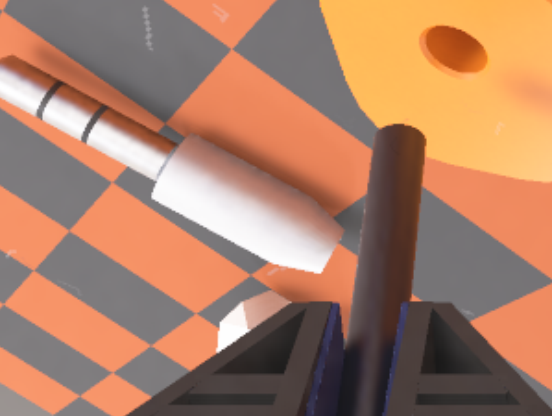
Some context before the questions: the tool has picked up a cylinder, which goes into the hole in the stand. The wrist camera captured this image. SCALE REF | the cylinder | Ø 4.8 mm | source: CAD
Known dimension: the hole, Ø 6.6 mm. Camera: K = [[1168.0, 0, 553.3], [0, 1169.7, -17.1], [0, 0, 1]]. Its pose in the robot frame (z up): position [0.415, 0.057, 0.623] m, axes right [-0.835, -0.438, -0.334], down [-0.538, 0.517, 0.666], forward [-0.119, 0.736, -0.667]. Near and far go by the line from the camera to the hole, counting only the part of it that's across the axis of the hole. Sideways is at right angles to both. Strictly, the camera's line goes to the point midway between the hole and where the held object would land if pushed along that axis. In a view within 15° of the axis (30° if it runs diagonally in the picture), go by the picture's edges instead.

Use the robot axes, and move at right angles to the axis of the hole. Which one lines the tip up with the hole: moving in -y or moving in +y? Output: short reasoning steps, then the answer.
Move right ≈ 0.5 mm, along [-1.00, -0.10, 0.00]
Move away from the camera ≈ -1.8 mm, along [-0.10, 1.00, 0.00]
y: 0.5 × -0.1 + -1.8 × 1.0 = -1.8 mm
Final answer: -y
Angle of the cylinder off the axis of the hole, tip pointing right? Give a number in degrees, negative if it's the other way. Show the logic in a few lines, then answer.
Tip at (400, 140)
20 mm back along its center line: (377, 338)
If it were straight, that would be at (296, 326)
The difference has a component of 75.8 px right
At about 12.33 px/mm, that's 75.8 / 12.33 = 6.1 mm
Its rear end leans asin(6.1 / 20) = 18° that way, so its tip points left
Final answer: -18
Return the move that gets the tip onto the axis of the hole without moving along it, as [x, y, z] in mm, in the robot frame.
[-0.3, -1.8, 0.0]
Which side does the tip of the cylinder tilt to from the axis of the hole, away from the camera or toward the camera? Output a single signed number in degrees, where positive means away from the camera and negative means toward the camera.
8
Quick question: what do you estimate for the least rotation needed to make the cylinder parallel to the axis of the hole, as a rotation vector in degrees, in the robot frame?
[-9, 17, 0]
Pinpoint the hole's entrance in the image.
(454, 53)
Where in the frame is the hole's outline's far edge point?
(444, 70)
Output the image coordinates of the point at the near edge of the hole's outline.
(464, 35)
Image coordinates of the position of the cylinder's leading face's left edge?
(375, 133)
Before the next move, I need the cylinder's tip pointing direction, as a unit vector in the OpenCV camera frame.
[0.00, -0.70, 0.71]
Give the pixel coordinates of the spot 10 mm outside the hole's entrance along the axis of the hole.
(412, 129)
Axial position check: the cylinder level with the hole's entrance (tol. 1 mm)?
No
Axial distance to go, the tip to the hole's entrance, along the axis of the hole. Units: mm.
10.5 mm
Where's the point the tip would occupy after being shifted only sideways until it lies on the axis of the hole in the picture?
(409, 133)
